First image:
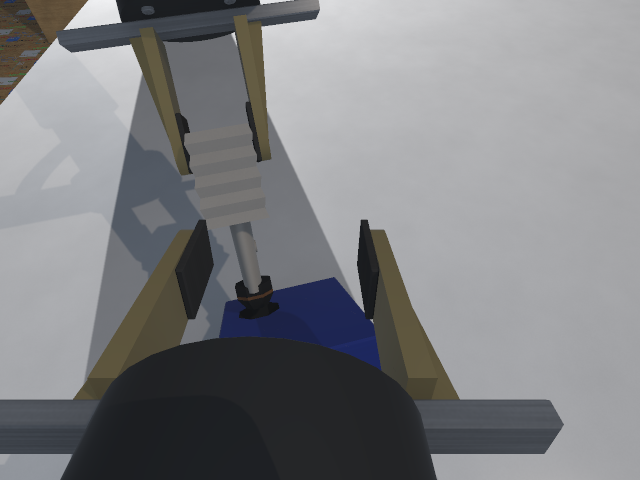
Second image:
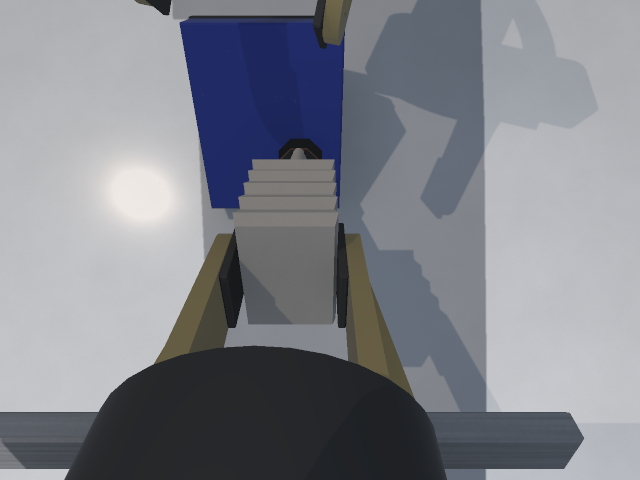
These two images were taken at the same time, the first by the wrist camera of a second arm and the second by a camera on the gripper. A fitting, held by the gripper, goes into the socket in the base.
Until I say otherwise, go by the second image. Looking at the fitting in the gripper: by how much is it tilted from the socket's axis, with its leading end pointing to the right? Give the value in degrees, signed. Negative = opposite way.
0
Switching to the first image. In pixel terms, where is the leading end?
(258, 304)
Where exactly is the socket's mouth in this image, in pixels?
(259, 310)
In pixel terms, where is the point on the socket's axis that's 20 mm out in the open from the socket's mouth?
(251, 274)
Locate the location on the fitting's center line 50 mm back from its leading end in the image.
(237, 212)
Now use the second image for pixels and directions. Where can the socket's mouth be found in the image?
(300, 159)
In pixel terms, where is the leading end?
(300, 161)
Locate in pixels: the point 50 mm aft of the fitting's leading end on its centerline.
(294, 213)
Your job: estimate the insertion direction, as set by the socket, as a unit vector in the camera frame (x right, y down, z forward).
[0.00, -0.56, 0.83]
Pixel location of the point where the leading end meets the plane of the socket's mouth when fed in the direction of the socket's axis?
(300, 159)
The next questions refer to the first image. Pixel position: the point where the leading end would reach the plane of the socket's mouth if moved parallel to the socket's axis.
(259, 310)
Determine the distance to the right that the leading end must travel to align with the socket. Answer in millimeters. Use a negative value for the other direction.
0.0
